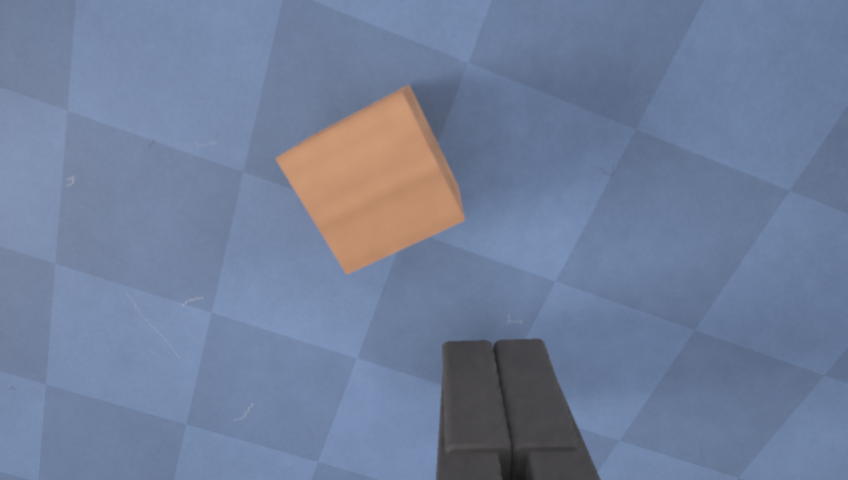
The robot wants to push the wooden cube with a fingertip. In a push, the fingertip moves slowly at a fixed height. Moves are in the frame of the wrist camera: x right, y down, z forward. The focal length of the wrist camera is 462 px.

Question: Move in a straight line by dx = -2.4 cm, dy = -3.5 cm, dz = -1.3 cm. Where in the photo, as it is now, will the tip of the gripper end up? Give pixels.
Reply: (373, 219)

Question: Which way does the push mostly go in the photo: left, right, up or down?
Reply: up

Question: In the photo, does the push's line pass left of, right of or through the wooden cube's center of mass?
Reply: Left of it

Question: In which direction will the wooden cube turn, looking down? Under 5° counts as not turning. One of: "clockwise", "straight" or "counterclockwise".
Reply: clockwise

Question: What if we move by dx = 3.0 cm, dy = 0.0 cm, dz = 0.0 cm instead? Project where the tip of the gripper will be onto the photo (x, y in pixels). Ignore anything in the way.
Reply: (634, 388)
